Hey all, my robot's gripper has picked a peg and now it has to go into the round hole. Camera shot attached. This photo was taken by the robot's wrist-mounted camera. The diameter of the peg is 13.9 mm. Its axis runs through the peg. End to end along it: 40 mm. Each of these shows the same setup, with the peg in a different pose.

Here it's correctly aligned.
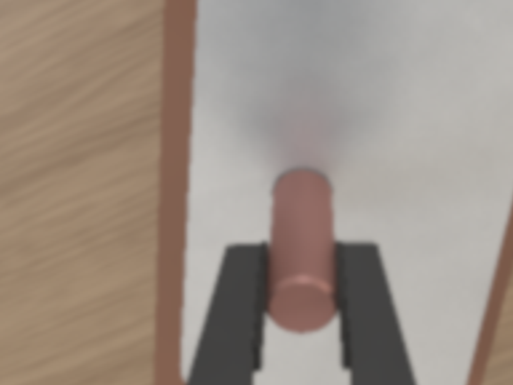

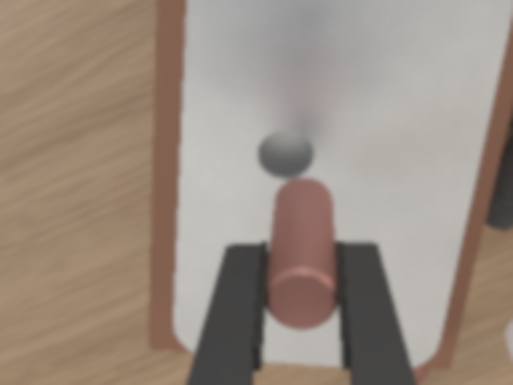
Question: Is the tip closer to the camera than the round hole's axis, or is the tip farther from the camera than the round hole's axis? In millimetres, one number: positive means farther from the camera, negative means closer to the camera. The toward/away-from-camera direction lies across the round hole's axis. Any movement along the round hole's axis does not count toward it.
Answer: 3

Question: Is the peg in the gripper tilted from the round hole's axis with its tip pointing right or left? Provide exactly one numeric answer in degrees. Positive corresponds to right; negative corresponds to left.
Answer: 1

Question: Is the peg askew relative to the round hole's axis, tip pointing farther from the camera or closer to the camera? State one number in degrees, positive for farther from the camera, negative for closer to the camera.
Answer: 5

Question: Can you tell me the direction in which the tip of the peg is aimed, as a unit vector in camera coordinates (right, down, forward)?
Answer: [0.00, -0.35, 0.94]

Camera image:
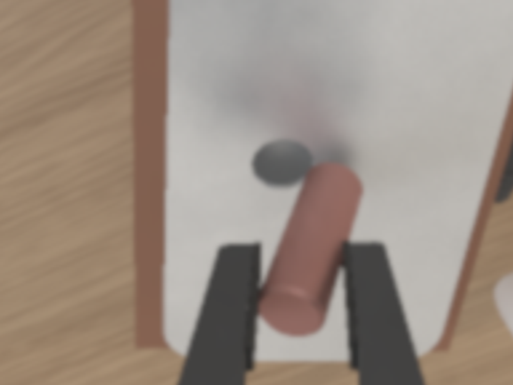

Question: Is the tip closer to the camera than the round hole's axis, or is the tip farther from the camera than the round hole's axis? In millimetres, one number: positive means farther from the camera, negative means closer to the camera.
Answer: 5

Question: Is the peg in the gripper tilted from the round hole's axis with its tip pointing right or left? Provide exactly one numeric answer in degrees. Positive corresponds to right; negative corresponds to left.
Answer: 18

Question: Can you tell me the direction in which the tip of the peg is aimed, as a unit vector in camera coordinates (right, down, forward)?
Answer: [0.24, -0.54, 0.81]

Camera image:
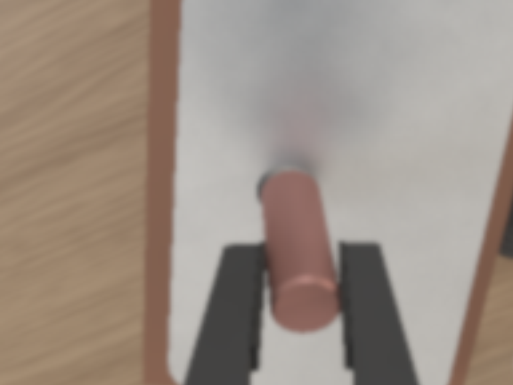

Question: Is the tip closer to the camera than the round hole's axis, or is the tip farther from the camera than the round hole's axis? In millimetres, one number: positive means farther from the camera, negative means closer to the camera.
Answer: -2

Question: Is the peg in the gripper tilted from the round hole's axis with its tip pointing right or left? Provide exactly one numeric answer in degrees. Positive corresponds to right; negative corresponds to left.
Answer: -5

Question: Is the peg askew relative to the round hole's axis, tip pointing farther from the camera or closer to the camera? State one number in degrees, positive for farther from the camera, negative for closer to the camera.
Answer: 0

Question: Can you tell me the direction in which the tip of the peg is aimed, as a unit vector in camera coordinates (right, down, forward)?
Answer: [-0.10, -0.44, 0.89]

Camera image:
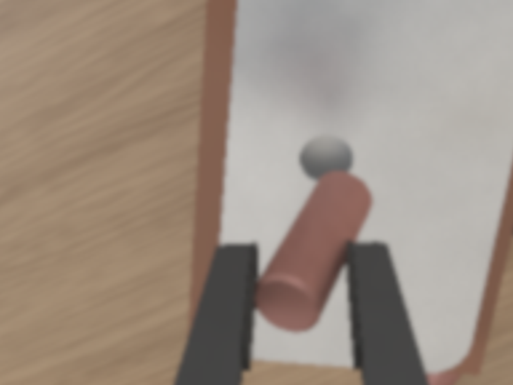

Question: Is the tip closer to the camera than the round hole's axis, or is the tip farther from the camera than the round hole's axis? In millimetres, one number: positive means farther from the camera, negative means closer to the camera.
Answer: -4

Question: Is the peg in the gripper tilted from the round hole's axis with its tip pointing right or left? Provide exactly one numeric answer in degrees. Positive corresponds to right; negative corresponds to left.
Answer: 19

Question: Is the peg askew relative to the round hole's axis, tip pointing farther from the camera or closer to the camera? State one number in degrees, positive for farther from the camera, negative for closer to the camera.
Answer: -3

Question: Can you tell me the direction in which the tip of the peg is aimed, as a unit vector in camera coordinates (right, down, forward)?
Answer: [0.32, -0.43, 0.84]

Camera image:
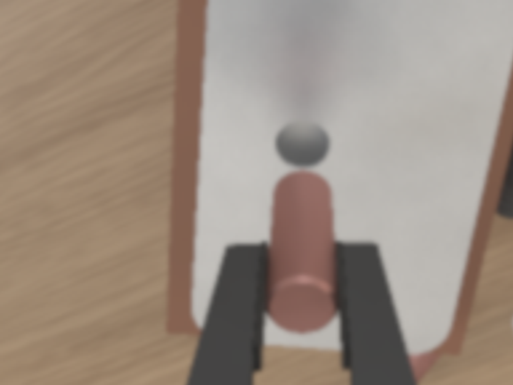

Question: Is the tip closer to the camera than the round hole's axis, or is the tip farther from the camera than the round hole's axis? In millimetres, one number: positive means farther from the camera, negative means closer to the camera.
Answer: 0

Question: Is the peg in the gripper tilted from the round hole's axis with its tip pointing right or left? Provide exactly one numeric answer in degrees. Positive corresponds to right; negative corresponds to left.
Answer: 0

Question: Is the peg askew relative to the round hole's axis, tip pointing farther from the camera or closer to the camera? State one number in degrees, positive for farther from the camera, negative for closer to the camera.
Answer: 0

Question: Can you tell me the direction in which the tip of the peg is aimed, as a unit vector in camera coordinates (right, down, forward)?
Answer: [-0.01, -0.44, 0.90]

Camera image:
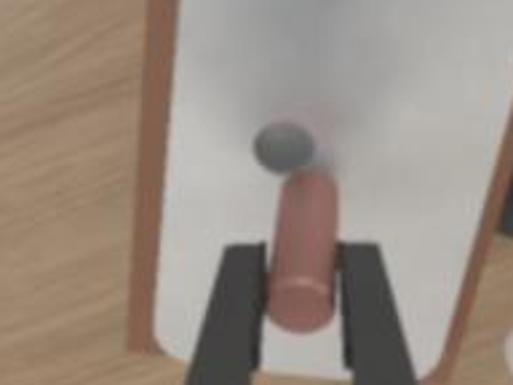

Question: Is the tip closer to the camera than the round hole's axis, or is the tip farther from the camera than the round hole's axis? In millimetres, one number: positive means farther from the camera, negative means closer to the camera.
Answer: 10

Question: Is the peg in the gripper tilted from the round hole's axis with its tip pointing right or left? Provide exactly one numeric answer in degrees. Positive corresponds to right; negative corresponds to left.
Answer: 3

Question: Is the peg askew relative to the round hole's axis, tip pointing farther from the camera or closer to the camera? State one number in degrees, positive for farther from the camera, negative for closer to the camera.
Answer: -1

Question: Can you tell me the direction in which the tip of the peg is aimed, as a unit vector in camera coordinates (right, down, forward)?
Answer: [0.05, -0.45, 0.89]
